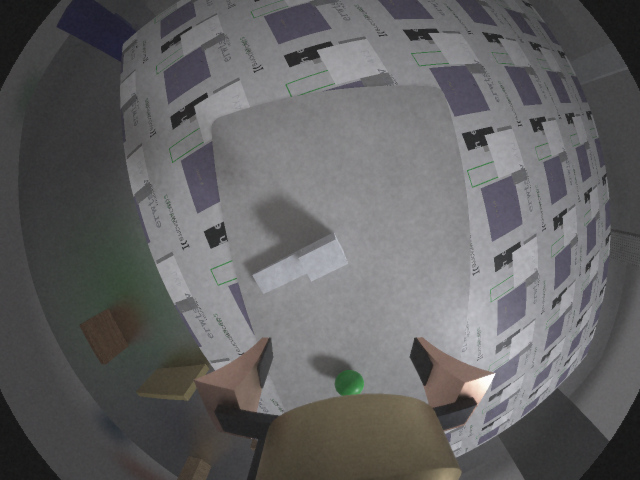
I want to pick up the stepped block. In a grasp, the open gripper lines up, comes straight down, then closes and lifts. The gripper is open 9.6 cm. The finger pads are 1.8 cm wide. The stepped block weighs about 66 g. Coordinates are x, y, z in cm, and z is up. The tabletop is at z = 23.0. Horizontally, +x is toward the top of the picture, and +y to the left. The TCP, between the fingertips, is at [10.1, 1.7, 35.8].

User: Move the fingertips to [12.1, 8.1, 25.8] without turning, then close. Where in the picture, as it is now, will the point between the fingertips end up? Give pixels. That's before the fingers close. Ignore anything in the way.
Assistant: [277, 275]

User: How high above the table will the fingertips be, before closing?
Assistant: 2.8 cm

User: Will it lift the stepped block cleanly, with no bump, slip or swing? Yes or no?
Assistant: No

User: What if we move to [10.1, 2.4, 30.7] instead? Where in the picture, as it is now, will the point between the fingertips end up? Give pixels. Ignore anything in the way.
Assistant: [331, 315]

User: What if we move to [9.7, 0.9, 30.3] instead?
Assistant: [348, 317]
